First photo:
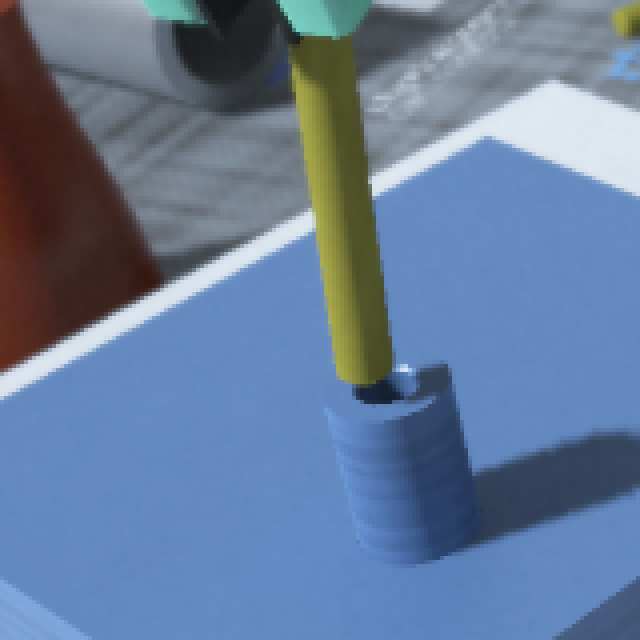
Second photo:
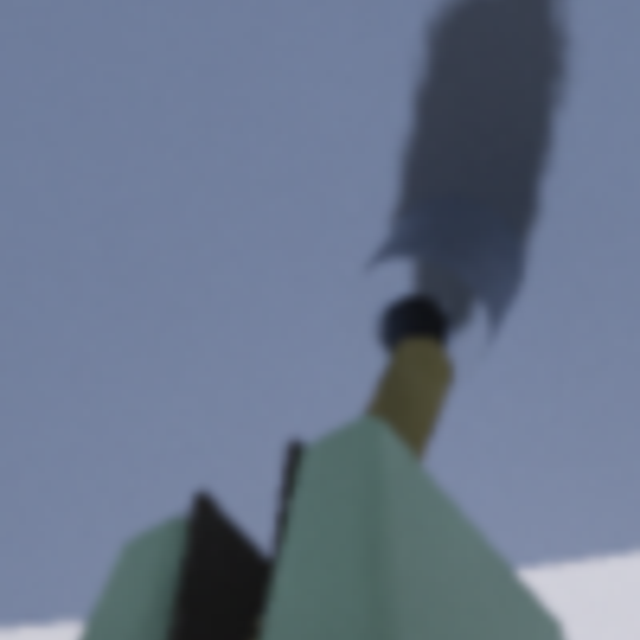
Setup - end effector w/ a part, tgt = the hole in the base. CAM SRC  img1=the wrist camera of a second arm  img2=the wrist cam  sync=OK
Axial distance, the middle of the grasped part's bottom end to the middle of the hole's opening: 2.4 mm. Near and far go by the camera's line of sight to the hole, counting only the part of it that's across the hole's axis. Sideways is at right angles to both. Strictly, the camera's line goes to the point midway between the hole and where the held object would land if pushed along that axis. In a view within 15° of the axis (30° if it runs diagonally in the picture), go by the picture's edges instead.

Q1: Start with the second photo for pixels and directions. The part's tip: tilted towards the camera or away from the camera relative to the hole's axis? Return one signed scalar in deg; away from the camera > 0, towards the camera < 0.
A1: 5

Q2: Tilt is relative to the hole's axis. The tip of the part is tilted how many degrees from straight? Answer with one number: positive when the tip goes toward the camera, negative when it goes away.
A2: -5°

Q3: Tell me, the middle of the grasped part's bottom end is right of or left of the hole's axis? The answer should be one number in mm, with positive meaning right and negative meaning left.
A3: 2

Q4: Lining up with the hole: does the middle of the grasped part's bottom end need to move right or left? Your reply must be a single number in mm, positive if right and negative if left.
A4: -2

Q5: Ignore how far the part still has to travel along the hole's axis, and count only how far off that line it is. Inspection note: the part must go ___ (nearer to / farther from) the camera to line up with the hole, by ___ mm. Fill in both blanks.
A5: Nearer to, 1 mm

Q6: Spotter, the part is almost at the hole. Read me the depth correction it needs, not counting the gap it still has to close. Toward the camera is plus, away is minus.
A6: +1 mm

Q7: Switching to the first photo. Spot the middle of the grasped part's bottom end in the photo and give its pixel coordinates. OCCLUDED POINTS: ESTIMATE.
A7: [366, 372]

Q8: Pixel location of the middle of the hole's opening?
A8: [387, 385]

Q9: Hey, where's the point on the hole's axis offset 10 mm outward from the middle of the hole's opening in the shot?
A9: [360, 271]

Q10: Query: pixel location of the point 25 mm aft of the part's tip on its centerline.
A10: [324, 73]

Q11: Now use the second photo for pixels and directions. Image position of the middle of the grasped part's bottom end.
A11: [421, 368]

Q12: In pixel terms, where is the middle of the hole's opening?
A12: [414, 329]

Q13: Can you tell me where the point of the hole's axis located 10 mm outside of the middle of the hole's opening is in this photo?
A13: [378, 386]

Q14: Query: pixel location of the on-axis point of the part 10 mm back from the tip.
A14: [399, 420]

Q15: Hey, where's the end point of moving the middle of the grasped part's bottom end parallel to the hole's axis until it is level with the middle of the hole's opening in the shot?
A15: [429, 355]

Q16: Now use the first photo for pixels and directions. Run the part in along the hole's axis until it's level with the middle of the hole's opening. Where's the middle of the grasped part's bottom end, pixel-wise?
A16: [372, 399]
